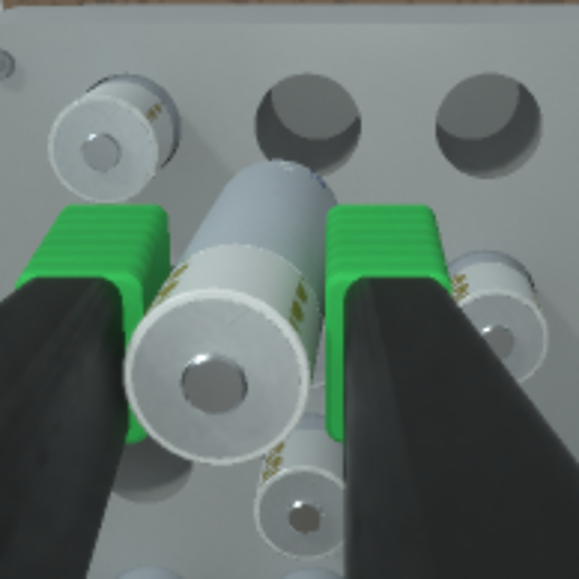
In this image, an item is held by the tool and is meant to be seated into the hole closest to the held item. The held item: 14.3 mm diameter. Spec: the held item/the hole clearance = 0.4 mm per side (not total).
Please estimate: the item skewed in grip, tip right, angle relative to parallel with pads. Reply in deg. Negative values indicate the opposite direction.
3
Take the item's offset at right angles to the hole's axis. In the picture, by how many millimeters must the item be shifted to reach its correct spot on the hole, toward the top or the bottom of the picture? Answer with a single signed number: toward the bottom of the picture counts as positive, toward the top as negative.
-3.7 mm
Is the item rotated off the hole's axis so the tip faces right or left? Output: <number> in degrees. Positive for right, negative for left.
1
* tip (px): (278, 221)
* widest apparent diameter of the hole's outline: 106 px
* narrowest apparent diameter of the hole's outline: 104 px
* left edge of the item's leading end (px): (215, 221)
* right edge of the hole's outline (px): (360, 126)
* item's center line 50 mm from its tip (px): (215, 380)
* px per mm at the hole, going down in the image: 7.0
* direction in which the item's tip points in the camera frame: [0.05, -0.26, 0.96]
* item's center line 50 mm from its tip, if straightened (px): (231, 380)
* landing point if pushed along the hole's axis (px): (298, 152)
